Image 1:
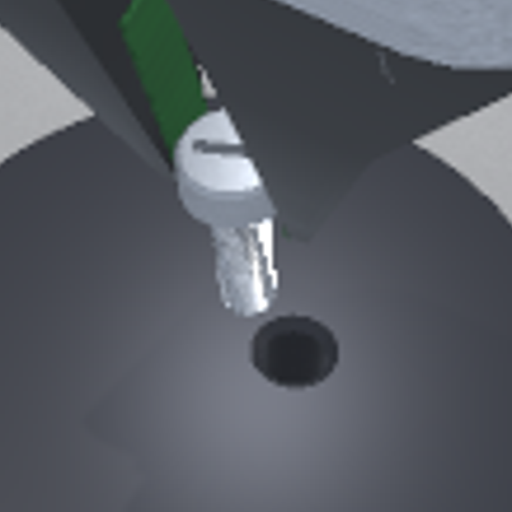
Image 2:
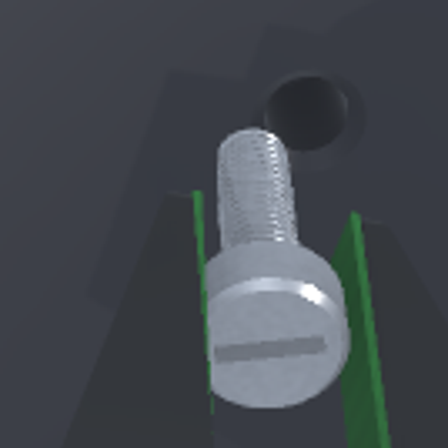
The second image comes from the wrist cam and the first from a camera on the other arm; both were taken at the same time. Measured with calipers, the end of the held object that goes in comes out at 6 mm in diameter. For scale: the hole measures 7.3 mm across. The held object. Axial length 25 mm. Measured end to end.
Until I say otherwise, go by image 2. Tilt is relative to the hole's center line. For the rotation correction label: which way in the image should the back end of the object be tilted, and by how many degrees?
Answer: Right, 5°
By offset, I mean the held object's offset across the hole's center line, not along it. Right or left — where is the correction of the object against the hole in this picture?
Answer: Right
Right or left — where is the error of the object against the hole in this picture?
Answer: Left
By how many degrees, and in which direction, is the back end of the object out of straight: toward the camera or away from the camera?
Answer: 2°, away from the camera
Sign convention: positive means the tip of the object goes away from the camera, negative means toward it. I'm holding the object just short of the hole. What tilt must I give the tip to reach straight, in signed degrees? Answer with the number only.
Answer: 2
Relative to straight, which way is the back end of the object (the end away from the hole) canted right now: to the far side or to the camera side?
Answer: Far side
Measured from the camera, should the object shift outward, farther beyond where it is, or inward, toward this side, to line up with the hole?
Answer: Outward
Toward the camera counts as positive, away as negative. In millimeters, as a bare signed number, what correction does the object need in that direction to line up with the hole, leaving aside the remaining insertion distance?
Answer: -2.3
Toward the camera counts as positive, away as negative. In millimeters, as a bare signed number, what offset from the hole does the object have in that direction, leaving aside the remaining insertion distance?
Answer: 2.3
